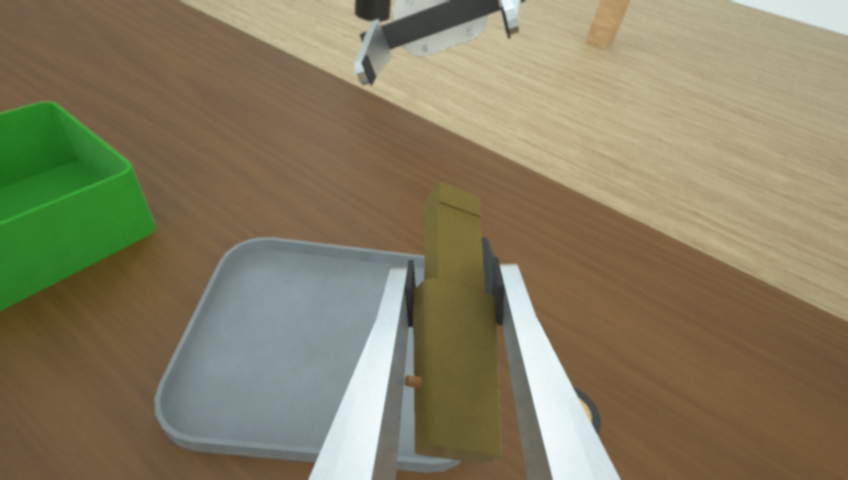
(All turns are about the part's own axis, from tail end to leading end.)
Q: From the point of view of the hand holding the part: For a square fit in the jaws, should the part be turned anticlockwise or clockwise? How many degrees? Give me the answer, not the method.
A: Anticlockwise, 31°

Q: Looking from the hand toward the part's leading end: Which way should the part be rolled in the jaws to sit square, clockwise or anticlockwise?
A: Anticlockwise
